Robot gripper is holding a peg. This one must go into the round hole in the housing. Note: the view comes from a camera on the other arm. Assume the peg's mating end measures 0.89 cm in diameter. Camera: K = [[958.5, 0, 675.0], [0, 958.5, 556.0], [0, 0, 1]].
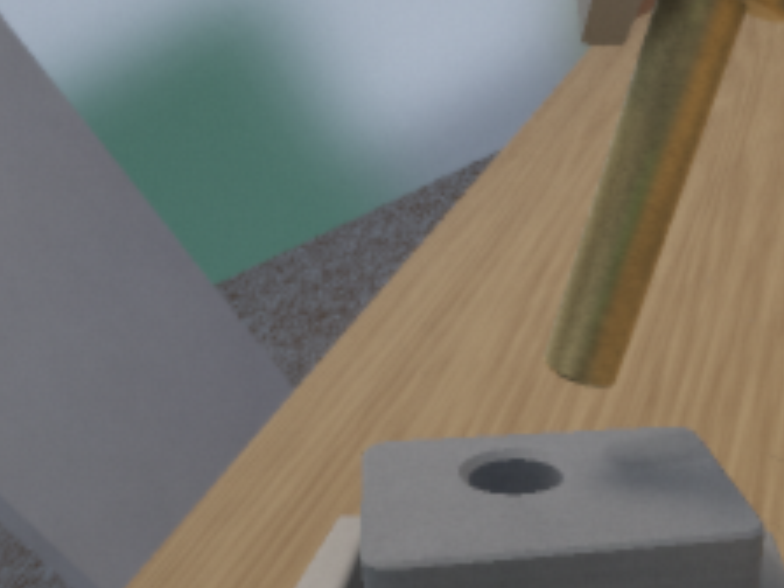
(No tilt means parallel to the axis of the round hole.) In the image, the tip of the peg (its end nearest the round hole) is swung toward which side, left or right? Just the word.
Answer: left

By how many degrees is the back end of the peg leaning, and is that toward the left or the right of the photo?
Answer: 18°, toward the right.

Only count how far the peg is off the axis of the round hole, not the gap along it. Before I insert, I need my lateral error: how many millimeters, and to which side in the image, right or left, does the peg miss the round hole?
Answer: 7.7 mm, right
